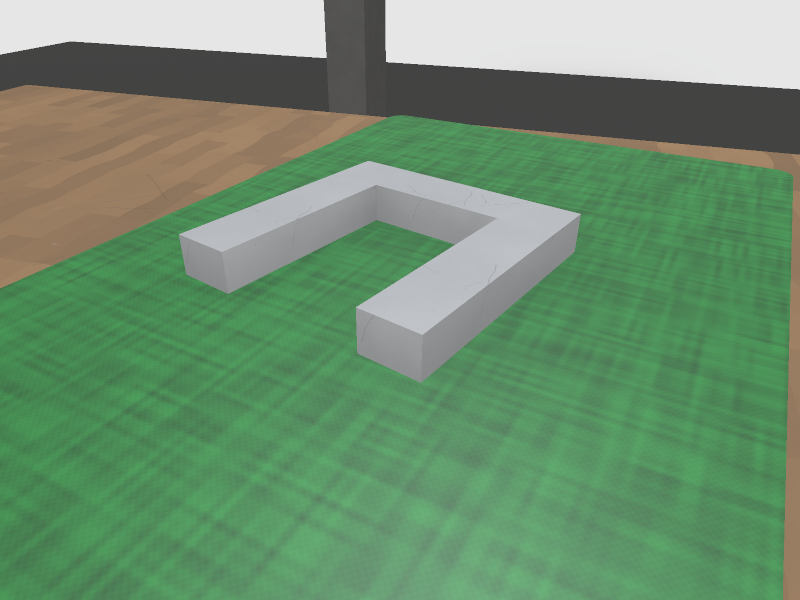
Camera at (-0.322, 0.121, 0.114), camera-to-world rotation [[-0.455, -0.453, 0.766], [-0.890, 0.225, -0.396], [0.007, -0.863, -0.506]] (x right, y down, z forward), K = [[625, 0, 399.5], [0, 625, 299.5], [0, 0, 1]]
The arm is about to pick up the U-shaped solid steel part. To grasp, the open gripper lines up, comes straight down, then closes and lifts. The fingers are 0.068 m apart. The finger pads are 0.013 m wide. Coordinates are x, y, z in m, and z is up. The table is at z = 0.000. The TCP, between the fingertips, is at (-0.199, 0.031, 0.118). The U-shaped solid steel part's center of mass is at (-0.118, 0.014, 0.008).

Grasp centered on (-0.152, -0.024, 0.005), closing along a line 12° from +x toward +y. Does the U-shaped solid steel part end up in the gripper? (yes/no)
no
